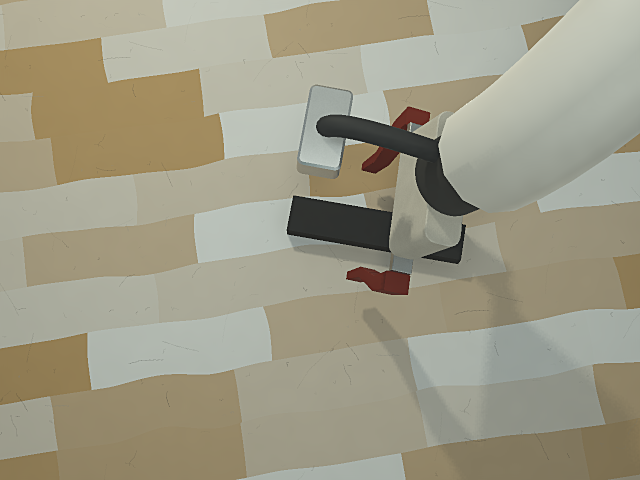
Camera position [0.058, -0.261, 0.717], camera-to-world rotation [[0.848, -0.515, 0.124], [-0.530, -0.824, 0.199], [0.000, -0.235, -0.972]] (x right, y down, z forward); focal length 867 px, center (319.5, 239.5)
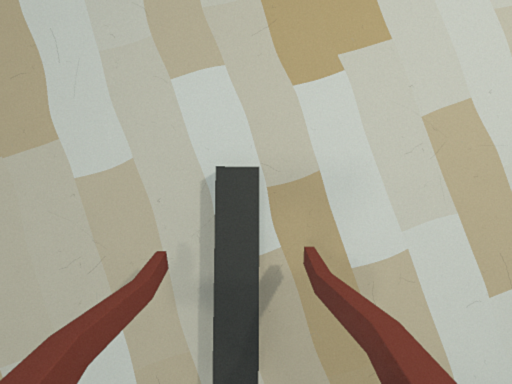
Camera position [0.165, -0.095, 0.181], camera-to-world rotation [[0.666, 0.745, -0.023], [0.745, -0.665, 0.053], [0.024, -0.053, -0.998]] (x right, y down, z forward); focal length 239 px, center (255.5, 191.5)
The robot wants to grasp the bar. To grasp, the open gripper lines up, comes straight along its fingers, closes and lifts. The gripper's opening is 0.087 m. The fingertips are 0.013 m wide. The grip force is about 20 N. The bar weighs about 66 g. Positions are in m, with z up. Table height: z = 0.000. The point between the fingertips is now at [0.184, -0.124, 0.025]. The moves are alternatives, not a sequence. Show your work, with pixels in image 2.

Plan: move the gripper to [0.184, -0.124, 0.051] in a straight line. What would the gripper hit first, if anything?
Path of the gripper's tip: [236, 257] to [233, 268]
Height above the table: 0.025 m to 0.051 m
Nothing is in the way.
Answer: Nothing

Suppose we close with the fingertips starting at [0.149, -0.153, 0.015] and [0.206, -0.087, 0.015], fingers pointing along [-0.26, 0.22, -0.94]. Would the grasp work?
Open fingertips: [171, 244] and [298, 241]
Their height above the table: 0.015 m
Way in: clear.
The fingers overlap it by 0.004 m from their tips.
Width at the pads: 0.030 m
Once gripped, the pads press on it head-on.
Weight: about 66 g
Center of mass: [237, 270]
The pads can hold that.
Answer: Yes

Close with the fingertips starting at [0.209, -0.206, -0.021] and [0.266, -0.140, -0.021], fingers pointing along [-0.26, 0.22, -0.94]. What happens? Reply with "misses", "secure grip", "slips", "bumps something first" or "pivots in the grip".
Open fingertips: [184, 337] and [291, 333]
Their height above the table: -0.021 m
Way in: a finger hits the table at [176, 372].
Answer: bumps something first

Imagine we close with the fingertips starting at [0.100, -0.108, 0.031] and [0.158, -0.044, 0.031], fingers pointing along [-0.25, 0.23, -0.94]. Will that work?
Open fingertips: [165, 142] and [303, 143]
Their height above the table: 0.031 m
Way in: clear.
Between the pads: nothing. They close 0.036 m to the side of it.
Answer: No
